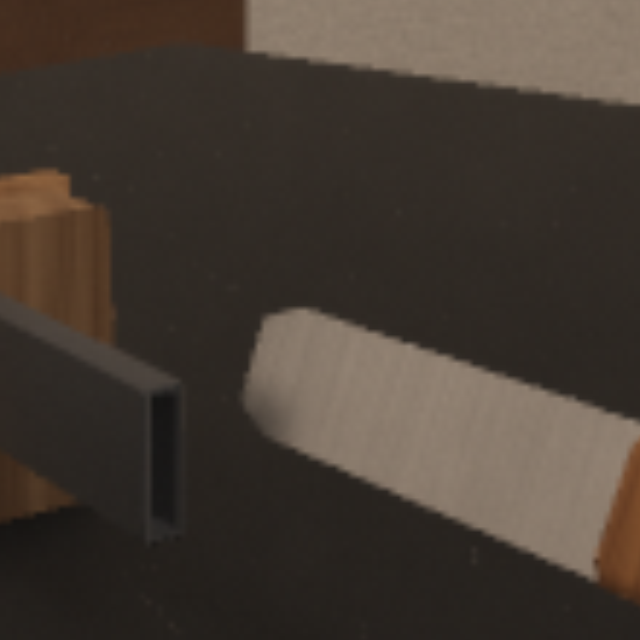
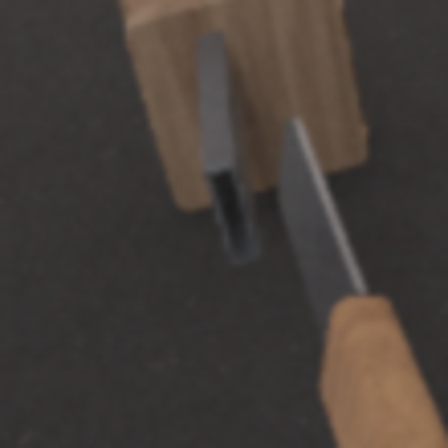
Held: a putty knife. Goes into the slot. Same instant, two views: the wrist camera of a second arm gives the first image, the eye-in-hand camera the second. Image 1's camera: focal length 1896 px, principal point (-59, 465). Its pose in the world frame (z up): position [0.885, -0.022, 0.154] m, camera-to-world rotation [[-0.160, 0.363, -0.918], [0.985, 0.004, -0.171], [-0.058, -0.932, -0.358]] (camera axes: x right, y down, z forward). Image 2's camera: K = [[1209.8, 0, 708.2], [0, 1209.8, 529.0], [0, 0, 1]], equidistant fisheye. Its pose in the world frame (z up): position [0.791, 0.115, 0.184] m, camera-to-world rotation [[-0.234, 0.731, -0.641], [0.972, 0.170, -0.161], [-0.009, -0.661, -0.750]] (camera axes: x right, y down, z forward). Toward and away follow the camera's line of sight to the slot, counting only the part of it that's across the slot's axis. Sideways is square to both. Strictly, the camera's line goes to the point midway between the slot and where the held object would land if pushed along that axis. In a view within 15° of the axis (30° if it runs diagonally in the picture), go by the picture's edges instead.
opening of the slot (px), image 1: (164, 464)
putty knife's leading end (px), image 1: (254, 360)
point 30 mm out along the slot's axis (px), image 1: (275, 527)
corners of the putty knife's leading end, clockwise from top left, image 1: (264, 317), (268, 318), (243, 402), (240, 401)
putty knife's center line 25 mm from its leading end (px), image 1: (361, 402)
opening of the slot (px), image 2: (233, 216)
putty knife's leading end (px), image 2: (284, 146)
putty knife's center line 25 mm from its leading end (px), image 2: (302, 201)
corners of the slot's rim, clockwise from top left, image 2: (210, 174), (230, 169), (255, 255), (236, 261)
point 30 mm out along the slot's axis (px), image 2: (241, 290)
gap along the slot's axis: 3 mm
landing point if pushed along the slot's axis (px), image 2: (282, 140)
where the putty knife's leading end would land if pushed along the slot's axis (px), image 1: (244, 355)
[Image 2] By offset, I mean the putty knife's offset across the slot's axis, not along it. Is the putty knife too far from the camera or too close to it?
Too close to the camera, by 17 mm.
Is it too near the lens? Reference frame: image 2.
Yes
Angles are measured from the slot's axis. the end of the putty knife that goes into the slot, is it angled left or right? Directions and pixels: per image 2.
left
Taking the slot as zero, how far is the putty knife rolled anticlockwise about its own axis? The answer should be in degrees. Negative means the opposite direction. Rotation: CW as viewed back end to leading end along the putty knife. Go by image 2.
-20
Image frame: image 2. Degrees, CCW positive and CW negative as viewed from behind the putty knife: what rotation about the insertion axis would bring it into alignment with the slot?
20°
